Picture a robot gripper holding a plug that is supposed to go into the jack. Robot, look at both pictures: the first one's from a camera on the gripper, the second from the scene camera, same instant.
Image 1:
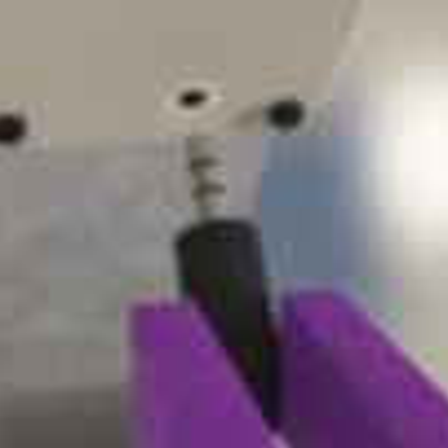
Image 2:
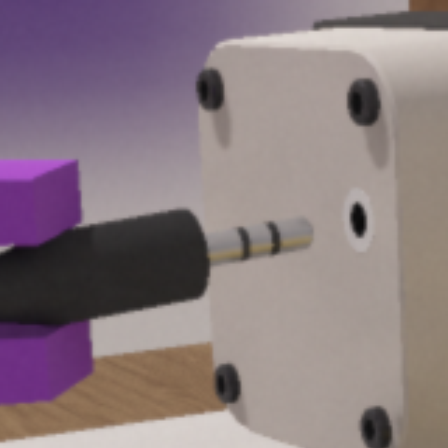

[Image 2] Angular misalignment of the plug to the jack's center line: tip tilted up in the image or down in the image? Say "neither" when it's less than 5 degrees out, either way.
neither
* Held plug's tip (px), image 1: (197, 137)
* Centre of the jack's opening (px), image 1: (191, 98)
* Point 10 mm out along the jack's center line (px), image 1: (208, 166)
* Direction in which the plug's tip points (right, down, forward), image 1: [-0.06, -0.89, 0.46]
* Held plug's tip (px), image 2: (308, 231)
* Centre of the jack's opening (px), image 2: (358, 220)
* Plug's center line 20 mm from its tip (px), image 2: (138, 263)
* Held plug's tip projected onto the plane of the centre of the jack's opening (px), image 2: (357, 225)
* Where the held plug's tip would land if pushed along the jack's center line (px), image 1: (187, 97)
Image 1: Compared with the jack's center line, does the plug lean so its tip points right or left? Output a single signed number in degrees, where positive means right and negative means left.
+2
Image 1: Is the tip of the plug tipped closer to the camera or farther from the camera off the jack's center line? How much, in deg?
1 degree farther
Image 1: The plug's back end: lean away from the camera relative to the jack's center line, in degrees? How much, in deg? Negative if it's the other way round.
-1
